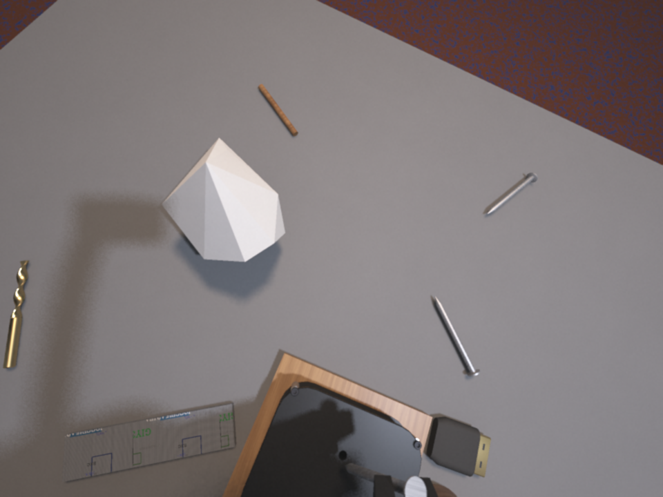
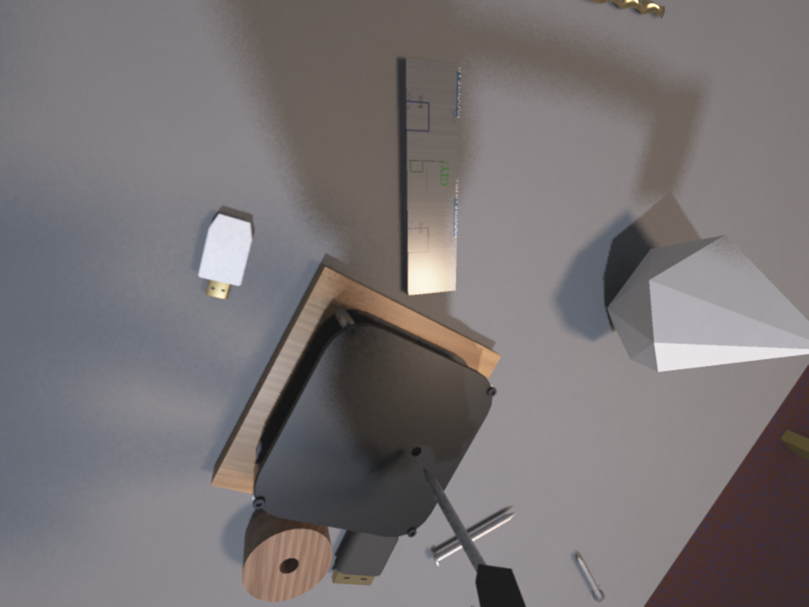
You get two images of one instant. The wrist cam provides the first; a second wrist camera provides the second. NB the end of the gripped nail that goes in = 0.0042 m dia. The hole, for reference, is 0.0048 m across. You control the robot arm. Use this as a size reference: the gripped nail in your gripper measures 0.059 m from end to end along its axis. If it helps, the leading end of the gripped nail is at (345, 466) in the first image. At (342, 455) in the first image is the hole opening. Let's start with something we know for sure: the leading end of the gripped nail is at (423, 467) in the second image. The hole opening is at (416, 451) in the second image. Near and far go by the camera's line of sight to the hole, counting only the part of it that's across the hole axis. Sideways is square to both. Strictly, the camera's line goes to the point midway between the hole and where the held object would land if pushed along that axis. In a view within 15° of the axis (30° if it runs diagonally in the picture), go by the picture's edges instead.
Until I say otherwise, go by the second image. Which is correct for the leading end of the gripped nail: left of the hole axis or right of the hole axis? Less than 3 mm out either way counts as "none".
none
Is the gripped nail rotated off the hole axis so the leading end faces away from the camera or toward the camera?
Toward
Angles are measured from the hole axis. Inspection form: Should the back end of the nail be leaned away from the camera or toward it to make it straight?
The back end should be leaned 21° toward the camera.
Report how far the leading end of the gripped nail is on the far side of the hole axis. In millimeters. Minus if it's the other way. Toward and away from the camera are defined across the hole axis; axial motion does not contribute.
-1
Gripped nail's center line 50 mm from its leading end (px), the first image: (401, 487)
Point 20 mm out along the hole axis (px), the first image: (348, 471)
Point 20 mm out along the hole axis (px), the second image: (435, 483)
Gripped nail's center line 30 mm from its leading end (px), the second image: (465, 541)
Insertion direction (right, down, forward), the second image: [-0.34, -0.25, 0.91]
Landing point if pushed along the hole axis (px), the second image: (414, 451)
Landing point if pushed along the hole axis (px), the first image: (342, 457)
